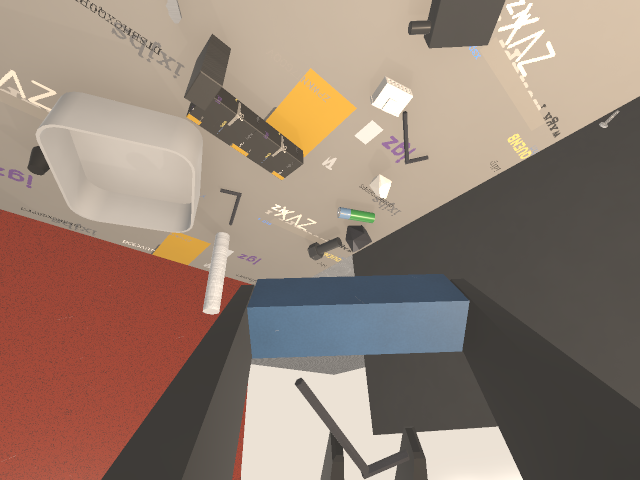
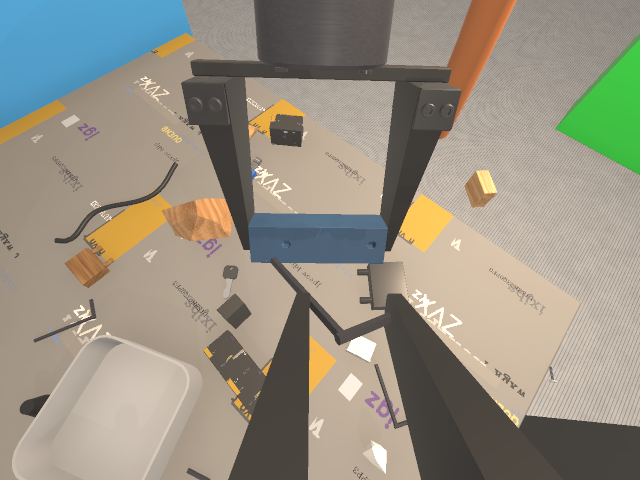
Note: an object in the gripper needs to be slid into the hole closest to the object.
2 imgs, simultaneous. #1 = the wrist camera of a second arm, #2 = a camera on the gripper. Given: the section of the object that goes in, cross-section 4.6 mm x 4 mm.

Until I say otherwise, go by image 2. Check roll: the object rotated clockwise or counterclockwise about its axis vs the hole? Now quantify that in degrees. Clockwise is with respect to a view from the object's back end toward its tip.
Hard to tell from this view: somewhere between 9° clockwise and 25° counterclockwise. A closer look or another angle would help.
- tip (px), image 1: (298, 381)
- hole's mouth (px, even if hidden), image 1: (308, 339)
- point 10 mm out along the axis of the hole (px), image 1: (309, 359)
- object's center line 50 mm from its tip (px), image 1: (352, 453)
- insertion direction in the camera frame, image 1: [-0.02, -0.95, -0.31]
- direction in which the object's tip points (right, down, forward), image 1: [-0.50, -0.82, -0.29]
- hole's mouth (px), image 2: (286, 244)
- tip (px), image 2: (273, 260)
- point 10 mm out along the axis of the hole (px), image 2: (284, 252)
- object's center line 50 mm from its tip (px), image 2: (322, 314)
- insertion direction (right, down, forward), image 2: [-0.02, -0.43, 0.90]
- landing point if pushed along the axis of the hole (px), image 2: (277, 243)
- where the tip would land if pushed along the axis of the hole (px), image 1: (296, 340)
